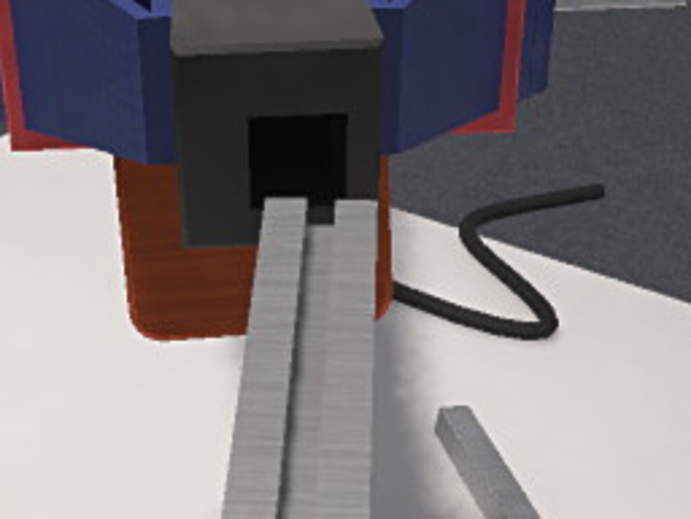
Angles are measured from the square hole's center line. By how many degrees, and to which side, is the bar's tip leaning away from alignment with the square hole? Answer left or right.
9 degrees, right
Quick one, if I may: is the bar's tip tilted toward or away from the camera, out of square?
Toward
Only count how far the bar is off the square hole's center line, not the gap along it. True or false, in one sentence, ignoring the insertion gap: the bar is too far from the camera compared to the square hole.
False, it is not too far from the camera.
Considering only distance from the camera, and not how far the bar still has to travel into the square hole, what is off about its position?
It is too close to the camera
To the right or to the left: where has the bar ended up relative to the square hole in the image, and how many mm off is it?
To the right, 1 mm
